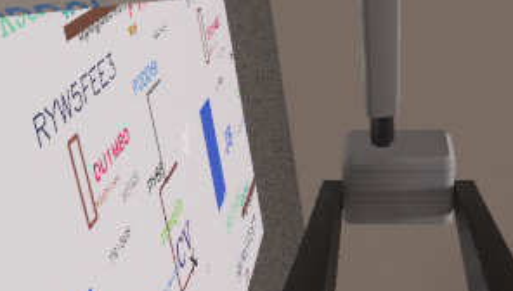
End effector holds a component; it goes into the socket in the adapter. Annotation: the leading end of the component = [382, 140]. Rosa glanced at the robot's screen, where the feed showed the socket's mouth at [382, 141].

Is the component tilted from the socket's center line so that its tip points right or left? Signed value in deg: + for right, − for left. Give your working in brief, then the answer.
Tip at [382, 140]
20 mm back along its center line: [380, 50]
If it were straight, that would be at [382, 48]
The difference has a component of 1.8 px left
At about 5.2 px/mm, that's 1.8 / 5.2 = 0.3 mm
Its back end leans asin(0.3 / 20) = 1° that way, so its tip points right
=> 1
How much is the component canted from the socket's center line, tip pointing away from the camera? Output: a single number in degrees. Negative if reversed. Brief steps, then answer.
If it were straight, the component would be seen about 61° from end-on
It's seen about 59° from end-on
Its back end leans 61 - 59 = 2° toward the camera, so its tip points away from the camera
=> 2
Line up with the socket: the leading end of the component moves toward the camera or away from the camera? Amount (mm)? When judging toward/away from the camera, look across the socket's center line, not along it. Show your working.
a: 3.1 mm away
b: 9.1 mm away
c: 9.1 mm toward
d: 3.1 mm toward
Tip at [382, 140], socket at [382, 141]
Gap along the axis ≈ 5.3 mm
Pushed straight in, it lands at [382, 162]
Its miss has a component of 21.8 px toward the camera
Scale that way ≈ 2.4 px/mm
Offset = 21.8 / 2.4 = 9.1 mm
=> b
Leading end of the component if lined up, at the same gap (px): [382, 119]
